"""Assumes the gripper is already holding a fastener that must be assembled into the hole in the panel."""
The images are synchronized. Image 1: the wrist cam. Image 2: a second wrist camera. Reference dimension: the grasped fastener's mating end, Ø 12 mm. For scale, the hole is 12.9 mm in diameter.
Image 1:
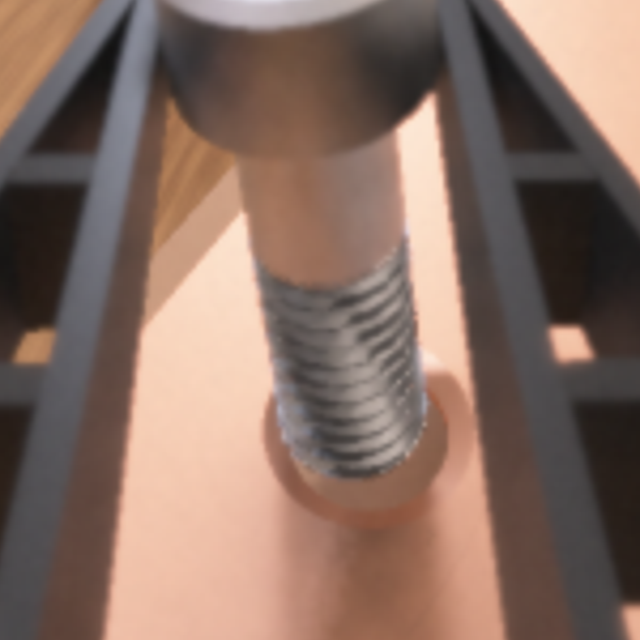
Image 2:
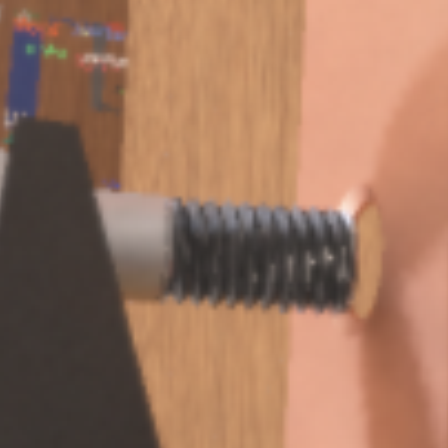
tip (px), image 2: (345, 262)
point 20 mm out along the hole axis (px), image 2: (175, 237)
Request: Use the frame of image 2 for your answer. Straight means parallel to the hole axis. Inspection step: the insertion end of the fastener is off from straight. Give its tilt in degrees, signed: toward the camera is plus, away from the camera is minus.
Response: 3°
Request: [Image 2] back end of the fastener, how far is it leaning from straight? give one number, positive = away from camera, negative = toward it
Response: +3°
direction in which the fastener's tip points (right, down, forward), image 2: [1.00, 0.08, 0.05]
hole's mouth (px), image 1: (368, 424)
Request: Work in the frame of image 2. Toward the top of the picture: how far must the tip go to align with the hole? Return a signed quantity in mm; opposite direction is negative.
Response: 0.5
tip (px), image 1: (353, 416)
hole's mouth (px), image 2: (353, 259)
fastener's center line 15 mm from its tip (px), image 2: (210, 252)
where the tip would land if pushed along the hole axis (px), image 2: (349, 263)
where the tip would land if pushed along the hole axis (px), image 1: (354, 420)
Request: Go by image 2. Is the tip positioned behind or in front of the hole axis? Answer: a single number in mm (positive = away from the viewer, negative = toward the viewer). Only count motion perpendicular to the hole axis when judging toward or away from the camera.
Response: 1.1
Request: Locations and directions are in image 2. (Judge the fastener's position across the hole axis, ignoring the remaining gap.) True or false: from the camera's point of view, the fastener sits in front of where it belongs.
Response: False
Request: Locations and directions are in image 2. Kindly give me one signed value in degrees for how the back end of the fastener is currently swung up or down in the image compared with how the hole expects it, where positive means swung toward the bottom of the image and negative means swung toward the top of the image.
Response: +3°
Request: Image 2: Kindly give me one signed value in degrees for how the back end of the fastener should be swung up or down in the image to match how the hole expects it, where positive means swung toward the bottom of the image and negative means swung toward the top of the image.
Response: -3°
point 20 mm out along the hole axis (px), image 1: (361, 235)
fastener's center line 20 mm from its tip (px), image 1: (327, 228)
